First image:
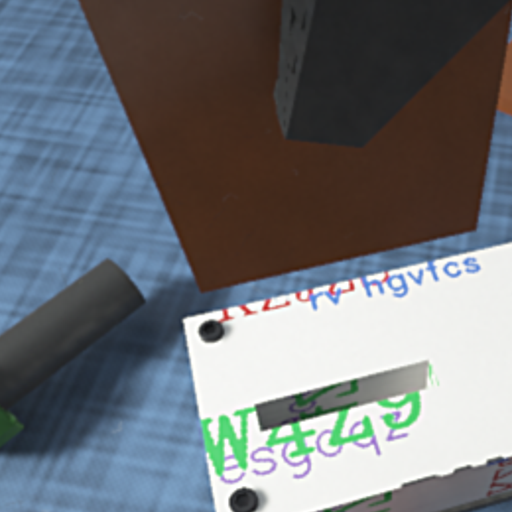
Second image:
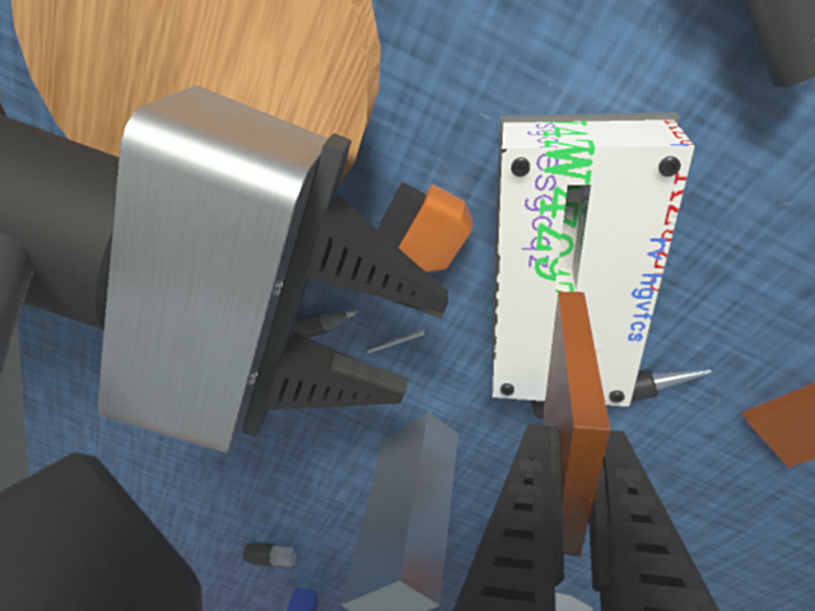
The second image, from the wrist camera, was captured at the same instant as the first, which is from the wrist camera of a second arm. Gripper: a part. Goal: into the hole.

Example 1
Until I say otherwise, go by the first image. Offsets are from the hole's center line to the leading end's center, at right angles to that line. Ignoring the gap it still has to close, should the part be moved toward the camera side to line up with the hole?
No
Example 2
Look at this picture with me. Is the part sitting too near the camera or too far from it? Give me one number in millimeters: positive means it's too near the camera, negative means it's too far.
+7 mm
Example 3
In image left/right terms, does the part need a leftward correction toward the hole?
Yes
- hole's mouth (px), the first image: [347, 394]
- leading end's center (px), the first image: [337, 246]
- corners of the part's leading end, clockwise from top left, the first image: [195, 261], [462, 202], [476, 231], [201, 294]
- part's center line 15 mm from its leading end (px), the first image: [328, 161]
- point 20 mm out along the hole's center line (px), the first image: [341, 345]
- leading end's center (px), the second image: [562, 356]
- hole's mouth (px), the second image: [571, 242]
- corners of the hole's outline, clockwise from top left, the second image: [567, 184], [591, 184], [575, 293], [554, 292]
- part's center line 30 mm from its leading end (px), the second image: [573, 458]
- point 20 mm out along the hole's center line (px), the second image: [577, 276]
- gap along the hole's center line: 56 mm
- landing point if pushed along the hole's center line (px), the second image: [549, 242]
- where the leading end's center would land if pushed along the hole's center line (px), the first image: [356, 422]
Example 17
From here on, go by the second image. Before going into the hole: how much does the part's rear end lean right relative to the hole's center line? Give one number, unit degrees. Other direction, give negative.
0
